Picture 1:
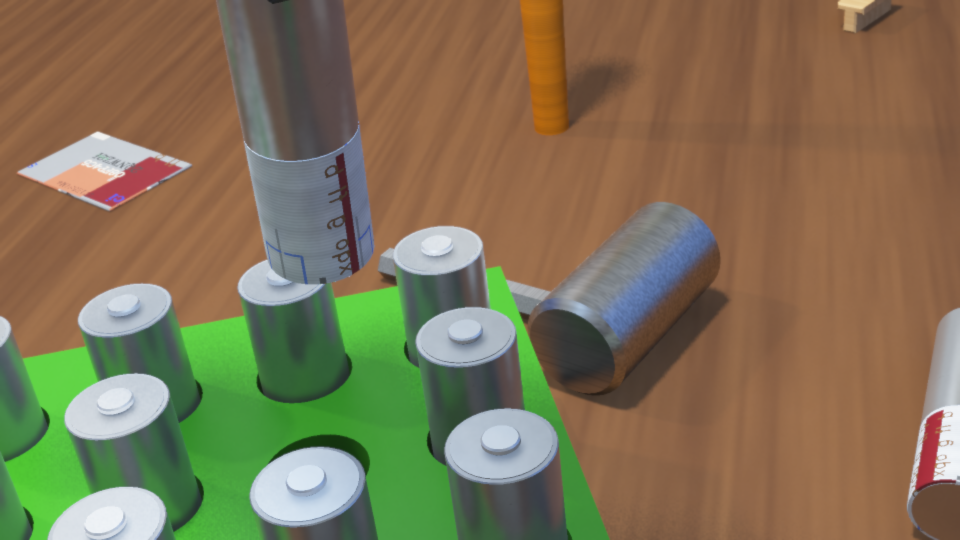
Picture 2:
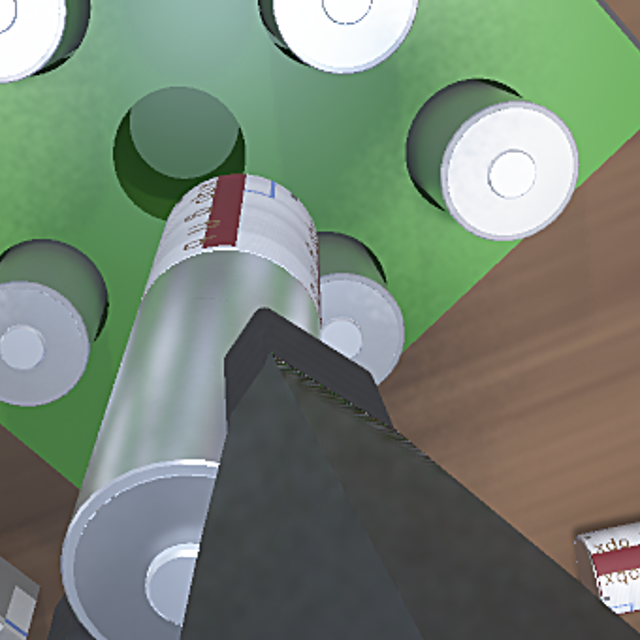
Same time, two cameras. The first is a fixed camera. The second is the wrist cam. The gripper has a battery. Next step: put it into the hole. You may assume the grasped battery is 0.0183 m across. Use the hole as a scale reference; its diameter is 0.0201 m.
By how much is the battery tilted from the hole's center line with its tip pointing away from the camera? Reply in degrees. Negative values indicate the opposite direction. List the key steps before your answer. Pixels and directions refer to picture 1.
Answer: If it were straight, the battery would be seen about 60° from end-on
It's seen about 52° from end-on
Its tail end leans 60 - 52 = 8° closer to the camera, so its tip points farther from the camera
Answer: 8

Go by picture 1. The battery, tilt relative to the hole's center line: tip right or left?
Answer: left

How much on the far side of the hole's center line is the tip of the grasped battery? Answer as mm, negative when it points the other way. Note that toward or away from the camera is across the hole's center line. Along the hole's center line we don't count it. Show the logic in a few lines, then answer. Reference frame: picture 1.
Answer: Tip at (321, 251), hole at (316, 469)
Gap along the axis ≈ 45.0 mm
Pushed straight in, it lands at (361, 452)
Its miss has a component of 6.6 px farther from the camera
Scale that way ≈ 3.42 px/mm
Offset = 6.6 / 3.42 = 1.9 mm
Answer: 1.9

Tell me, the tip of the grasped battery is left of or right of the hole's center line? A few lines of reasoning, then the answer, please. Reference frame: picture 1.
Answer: Tip at (321, 251), hole at (316, 469)
Gap along the axis ≈ 45.0 mm
Pushed straight in, it lands at (361, 452)
Its miss has a component of 47.6 px right
Scale that way ≈ 5.36 px/mm
Offset = 47.6 / 5.36 = 8.9 mm
Answer: right
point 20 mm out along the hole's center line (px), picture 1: (297, 385)
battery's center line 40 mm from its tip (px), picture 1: (287, 45)
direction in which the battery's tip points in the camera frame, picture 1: [0.04, 0.76, 0.64]
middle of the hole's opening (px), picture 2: (179, 155)
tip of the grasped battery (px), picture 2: (239, 250)
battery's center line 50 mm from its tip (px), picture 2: (209, 467)
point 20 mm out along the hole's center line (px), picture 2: (176, 177)
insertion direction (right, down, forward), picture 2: [0.00, -0.38, 0.92]
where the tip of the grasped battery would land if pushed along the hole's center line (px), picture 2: (231, 185)
